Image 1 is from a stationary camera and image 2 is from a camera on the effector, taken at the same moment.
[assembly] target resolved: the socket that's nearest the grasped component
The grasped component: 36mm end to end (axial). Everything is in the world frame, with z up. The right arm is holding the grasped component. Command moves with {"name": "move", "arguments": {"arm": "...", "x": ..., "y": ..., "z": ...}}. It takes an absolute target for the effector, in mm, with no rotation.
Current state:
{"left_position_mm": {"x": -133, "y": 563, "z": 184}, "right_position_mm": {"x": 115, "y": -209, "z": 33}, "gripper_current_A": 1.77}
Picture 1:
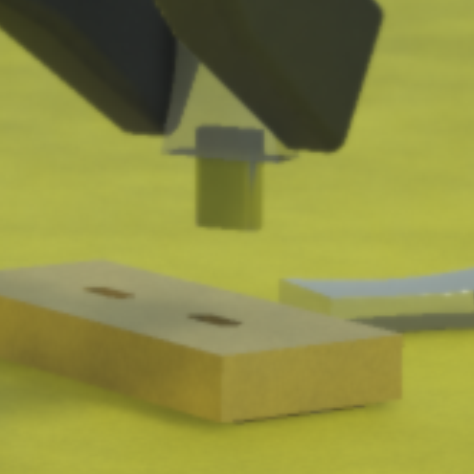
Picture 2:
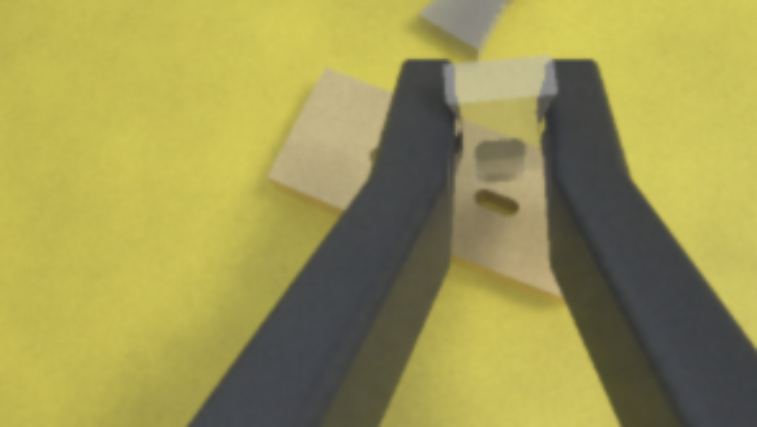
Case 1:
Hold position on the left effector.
{"name": "move", "arguments": {"arm": "left", "x": -133, "y": 563, "z": 184}}
